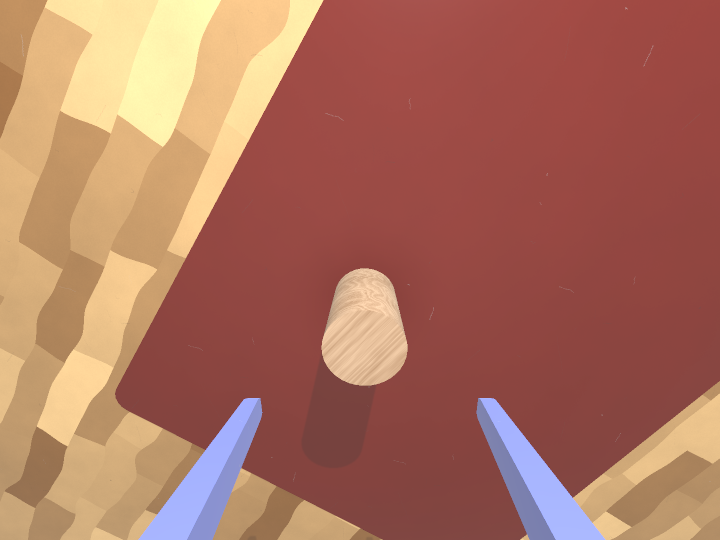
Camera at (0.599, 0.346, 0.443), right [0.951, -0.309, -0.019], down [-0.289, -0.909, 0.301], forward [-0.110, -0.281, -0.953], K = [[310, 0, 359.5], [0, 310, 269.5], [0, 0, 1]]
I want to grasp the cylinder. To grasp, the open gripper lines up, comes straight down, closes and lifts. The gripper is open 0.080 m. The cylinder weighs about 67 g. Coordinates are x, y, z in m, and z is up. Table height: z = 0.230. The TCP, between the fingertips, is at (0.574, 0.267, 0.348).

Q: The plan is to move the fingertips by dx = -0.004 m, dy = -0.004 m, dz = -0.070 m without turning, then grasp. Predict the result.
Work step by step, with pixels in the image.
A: Open fingertips: (296, 328) and (431, 327)
Their height above the table: 0.048 m
Way in: clear.
The fingers overlap it by 0.023 m from their tips.
Width at the pads: 0.044 m
Once gripped, the pads press on it head-on.
Weight: about 67 g
Center of mass: (364, 318), 0.001 m horizontally from the middle of where it's gripped
The pads can hold that.
Answer: It's held firmly, and lifts cleanly.

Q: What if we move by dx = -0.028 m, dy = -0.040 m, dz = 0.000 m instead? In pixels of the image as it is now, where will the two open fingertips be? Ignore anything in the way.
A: (238, 496) and (430, 497)

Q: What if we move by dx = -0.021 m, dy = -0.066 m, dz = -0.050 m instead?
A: (299, 439) and (435, 440)
